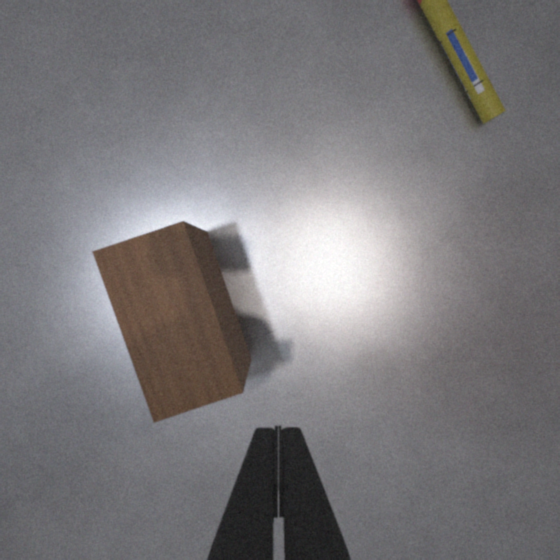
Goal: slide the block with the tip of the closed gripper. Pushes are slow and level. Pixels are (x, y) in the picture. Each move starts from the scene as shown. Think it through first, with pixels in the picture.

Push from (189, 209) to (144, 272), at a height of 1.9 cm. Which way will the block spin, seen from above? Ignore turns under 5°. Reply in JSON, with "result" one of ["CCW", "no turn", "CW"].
Center of mass: (184, 314)
Looking along the push, its line passes 4.3 cm right of the center of mass.
Pushing on the right turns it counterclockwise.
Answer: {"result": "CCW"}

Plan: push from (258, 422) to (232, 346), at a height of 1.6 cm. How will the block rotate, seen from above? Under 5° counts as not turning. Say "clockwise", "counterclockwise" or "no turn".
Center of mass: (184, 314)
Looking along the push, its line passes 2.0 cm right of the center of mass.
Pushing on the right turns it counterclockwise.
Answer: counterclockwise

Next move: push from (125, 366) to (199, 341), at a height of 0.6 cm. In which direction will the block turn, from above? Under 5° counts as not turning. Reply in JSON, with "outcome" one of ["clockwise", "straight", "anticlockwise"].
Center of mass: (184, 314)
Looking along the push, its line passes 2.6 cm right of the center of mass.
Pushing on the right turns it counterclockwise.
Answer: {"outcome": "anticlockwise"}

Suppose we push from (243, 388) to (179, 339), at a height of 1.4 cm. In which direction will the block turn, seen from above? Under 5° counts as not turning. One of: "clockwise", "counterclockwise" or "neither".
Center of mass: (184, 314)
Looking along the push, its line passes 2.4 cm left of the center of mass.
Pushing on the left turns it clockwise.
Answer: clockwise

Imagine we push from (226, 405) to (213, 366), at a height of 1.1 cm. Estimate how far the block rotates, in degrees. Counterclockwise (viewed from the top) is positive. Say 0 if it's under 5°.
Center of mass: (184, 314)
The line of the push goes through the center of mass.
That leaves almost no lever to turn it.
Answer: 0

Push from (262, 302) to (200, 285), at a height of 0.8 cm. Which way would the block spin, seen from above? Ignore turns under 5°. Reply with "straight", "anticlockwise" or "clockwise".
Center of mass: (184, 314)
Looking along the push, its line passes 1.8 cm right of the center of mass.
Pushing on the right turns it counterclockwise.
Answer: anticlockwise

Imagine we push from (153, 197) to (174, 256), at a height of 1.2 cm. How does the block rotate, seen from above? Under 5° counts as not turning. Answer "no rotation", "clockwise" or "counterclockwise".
Center of mass: (184, 314)
The line of the push goes through the center of mass.
That leaves almost no lever to turn it.
Answer: no rotation

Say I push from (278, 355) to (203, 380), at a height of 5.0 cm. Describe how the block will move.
Center of mass: (184, 314)
Looking along the push, its line passes 4.5 cm left of the center of mass.
Pushing on the left turns it clockwise.
Answer: It slides, and turns clockwise by about 30° (seen from above).
